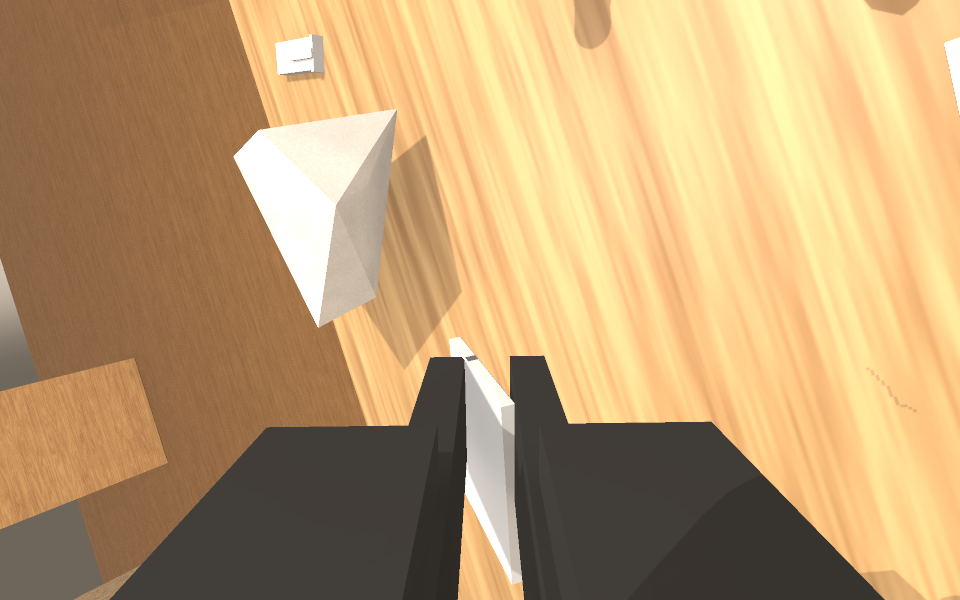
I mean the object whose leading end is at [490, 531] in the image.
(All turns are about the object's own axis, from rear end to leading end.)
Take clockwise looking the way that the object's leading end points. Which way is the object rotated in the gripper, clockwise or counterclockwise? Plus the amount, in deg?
20° counterclockwise
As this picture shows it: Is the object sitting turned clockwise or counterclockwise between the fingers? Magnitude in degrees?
20° counterclockwise
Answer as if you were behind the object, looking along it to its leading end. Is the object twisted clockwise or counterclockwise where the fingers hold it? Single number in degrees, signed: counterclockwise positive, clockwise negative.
20
